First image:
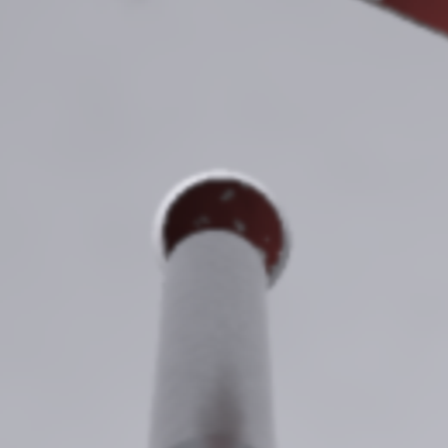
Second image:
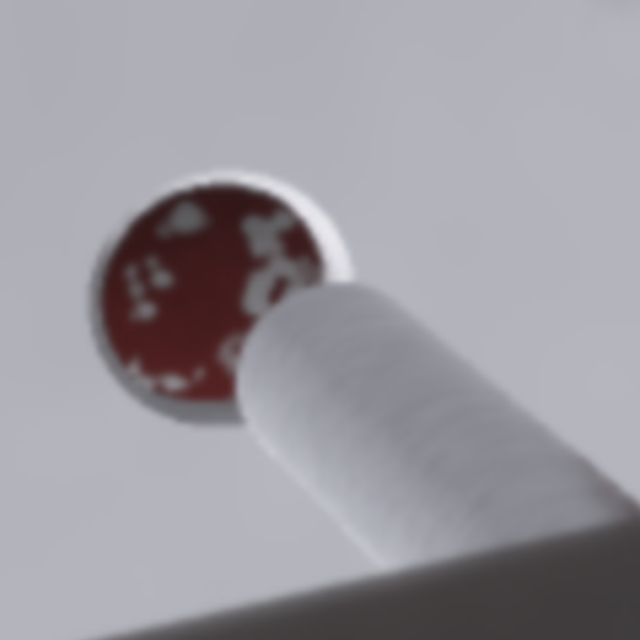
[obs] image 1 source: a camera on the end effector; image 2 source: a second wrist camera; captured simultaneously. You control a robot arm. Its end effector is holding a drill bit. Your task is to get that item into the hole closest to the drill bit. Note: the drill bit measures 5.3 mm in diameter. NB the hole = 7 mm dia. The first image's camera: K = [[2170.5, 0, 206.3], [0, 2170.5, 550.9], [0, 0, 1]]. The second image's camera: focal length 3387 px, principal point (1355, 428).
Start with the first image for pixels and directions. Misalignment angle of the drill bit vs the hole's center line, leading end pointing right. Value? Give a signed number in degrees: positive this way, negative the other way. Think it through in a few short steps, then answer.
Leading end at (214, 278)
20 mm back along its center line: (212, 406)
If it were straight, that would be at (179, 407)
The difference has a component of 31.7 px right
At about 23.14 px/mm, that's 31.7 / 23.14 = 1.4 mm
Its tail end leans asin(1.4 / 20) = 4° that way, so its leading end points left
Final answer: -4
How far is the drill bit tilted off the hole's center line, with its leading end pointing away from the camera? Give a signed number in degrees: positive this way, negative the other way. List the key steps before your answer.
Leading end at (214, 278)
20 mm back along its center line: (212, 406)
If it were straight, that would be at (179, 407)
The difference has a component of 9.4 px toward the camera
At about 21.76 px/mm, that's 9.4 / 21.76 = 0.4 mm
Its tail end leans asin(0.4 / 20) = 1° that way, so its leading end points away from the camera
Final answer: +1
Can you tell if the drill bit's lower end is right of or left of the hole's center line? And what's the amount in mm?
Right, 0.2 mm
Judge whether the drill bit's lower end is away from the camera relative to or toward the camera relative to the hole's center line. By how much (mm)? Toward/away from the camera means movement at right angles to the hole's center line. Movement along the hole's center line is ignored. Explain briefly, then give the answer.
The first image: leading end at (214, 278), hole at (221, 240)
The second image: leading end at (327, 370), hole at (224, 300)
Let g be the gap along the axis, d the offset away from the first image's camera, and s the offset to the right in the first image
s ≈ 0.2 mm
In the first image it looks 2.0 mm out along the axis: 0.27 g + 0.96 d = 2.0
In the second image it looks 3.3 mm out along the axis: 0.3 g - 0.6 d + 0.74 s = 3.3
Solving: g = 9.4 mm, d = -0.6 mm
Final answer: Toward, 0.6 mm
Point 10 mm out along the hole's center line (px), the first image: (207, 291)
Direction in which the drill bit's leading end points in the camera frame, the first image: [0.01, -0.39, 0.92]
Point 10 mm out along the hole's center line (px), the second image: (312, 372)
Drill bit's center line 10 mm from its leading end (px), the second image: (445, 479)
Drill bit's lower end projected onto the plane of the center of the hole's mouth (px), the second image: (244, 302)
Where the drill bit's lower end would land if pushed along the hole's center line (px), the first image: (227, 231)
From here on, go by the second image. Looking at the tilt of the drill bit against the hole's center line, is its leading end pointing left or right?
Left
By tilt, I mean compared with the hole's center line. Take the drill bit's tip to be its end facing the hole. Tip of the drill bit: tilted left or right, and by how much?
Left by 2°
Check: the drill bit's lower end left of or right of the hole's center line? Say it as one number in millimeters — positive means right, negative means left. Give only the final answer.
+0.6
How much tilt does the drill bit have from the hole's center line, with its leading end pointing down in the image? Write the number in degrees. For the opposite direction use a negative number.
-4
